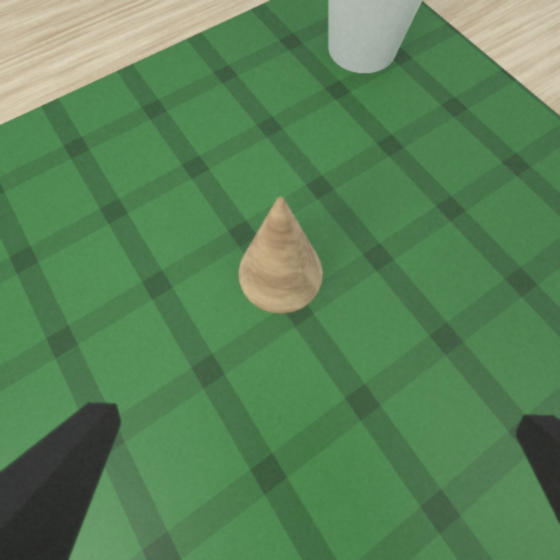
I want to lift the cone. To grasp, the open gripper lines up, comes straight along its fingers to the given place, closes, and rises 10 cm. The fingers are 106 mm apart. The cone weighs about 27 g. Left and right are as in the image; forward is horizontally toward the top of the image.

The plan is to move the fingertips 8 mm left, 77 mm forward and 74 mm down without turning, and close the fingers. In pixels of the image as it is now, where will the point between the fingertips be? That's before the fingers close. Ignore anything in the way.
[283, 257]

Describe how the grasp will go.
It's held firmly, and lifts cleanly.

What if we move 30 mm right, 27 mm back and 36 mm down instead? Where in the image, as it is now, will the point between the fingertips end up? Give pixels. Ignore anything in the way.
[399, 496]

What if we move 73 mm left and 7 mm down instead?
[58, 416]

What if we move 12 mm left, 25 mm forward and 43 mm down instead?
[275, 346]

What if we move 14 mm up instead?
[324, 421]
